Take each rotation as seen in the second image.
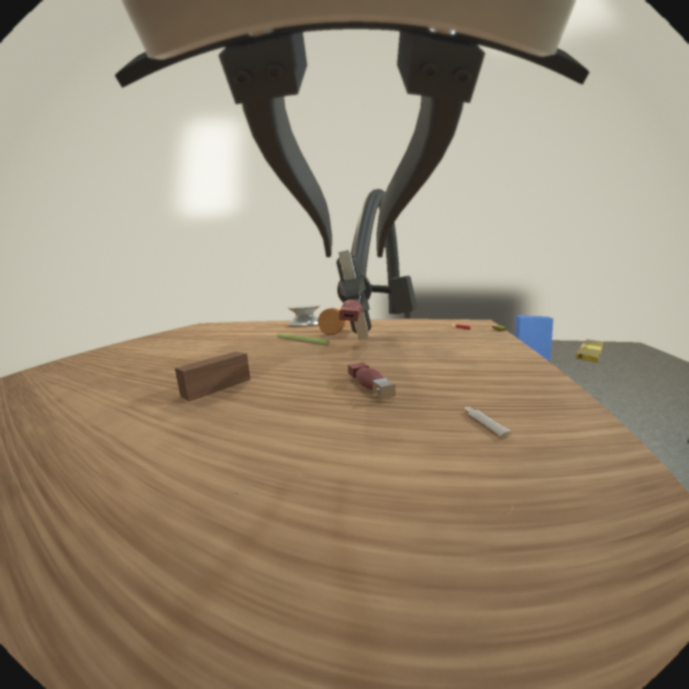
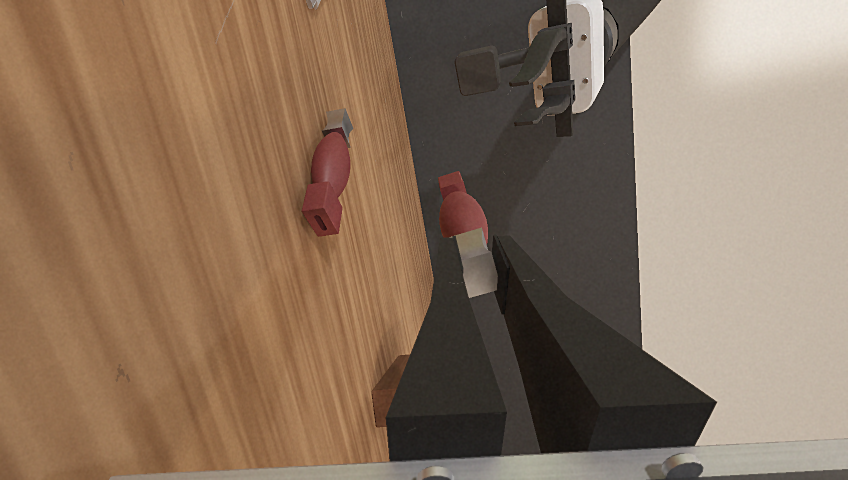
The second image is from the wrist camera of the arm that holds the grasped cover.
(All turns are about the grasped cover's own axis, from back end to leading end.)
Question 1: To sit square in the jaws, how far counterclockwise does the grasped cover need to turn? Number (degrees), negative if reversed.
-17

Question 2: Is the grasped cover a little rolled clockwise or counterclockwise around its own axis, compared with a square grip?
Counterclockwise

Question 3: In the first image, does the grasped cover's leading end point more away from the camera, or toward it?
Toward

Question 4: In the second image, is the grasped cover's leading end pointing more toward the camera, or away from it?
Away
